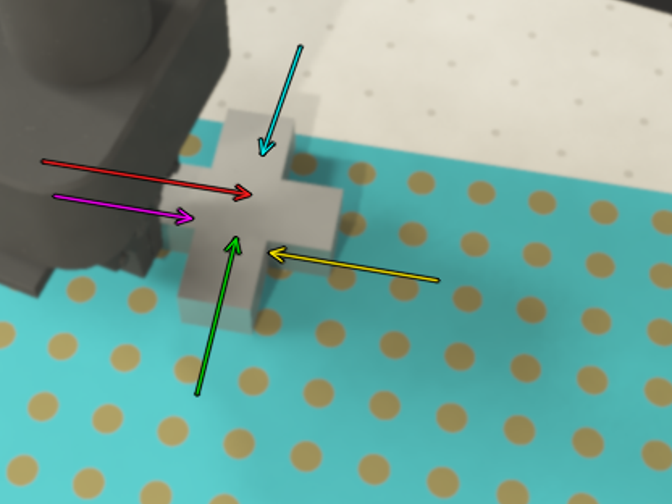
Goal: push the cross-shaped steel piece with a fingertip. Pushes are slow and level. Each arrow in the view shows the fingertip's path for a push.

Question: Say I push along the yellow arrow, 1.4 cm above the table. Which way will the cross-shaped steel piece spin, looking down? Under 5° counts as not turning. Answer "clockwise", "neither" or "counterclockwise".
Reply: clockwise
